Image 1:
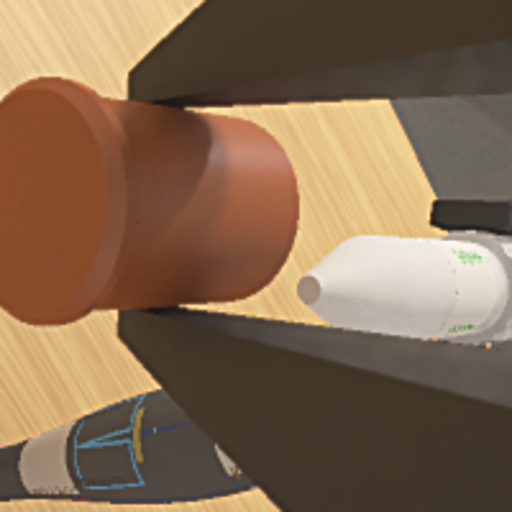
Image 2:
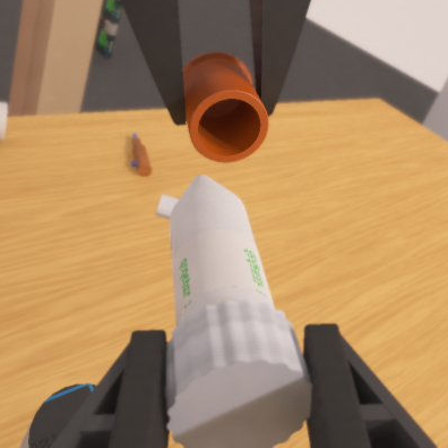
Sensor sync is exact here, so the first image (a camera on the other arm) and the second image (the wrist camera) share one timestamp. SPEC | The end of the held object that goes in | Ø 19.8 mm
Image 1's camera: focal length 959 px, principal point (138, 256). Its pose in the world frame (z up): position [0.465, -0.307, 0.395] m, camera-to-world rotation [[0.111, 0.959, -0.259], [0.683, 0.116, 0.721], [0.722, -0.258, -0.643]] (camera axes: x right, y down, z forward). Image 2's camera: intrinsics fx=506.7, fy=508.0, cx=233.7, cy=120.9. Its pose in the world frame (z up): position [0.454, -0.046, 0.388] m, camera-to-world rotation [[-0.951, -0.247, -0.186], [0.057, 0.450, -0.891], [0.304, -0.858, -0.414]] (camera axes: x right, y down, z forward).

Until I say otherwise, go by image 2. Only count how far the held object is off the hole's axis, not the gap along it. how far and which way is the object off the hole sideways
13.2 mm left
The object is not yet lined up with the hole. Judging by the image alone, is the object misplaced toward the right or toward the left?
Toward the left
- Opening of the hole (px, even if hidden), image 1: (224, 210)
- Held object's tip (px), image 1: (308, 289)
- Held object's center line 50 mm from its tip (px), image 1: (446, 288)
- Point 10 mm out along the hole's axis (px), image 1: (265, 211)
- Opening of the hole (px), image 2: (229, 128)
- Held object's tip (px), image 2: (201, 182)
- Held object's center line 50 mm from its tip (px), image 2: (225, 318)
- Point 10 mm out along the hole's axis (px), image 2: (235, 142)
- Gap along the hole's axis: 26.7 mm
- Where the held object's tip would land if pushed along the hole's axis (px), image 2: (191, 139)
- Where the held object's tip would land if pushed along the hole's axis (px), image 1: (206, 295)
